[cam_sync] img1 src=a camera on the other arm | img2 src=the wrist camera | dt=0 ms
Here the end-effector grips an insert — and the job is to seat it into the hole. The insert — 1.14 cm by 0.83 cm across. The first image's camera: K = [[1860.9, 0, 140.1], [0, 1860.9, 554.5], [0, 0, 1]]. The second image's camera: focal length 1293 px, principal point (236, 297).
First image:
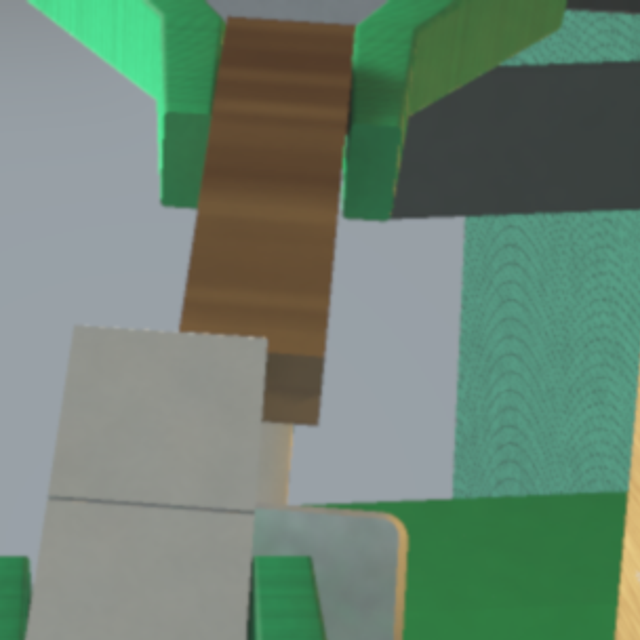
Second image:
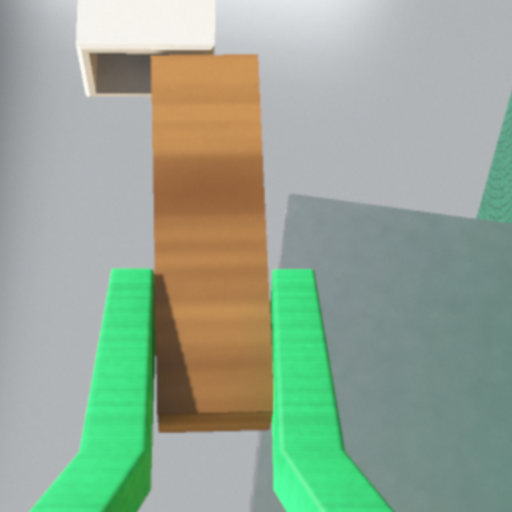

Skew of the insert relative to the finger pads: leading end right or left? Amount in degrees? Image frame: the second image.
2 deg left
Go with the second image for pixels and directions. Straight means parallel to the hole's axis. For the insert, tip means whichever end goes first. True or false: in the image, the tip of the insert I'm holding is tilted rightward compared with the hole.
False
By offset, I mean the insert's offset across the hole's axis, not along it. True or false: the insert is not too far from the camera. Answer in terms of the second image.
True
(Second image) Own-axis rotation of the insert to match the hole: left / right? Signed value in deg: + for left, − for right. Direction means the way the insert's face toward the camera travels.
1
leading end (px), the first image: (248, 386)
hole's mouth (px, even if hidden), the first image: (169, 378)
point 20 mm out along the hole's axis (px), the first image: (190, 196)
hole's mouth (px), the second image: (148, 73)
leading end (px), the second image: (204, 73)
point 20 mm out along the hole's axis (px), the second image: (144, 244)
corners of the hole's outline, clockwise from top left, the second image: (88, 52), (203, 53), (203, 93), (95, 93)
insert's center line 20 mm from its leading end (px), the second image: (209, 245)
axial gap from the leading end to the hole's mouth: 0.3 mm
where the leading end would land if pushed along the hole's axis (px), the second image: (204, 71)
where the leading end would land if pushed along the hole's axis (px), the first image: (248, 389)
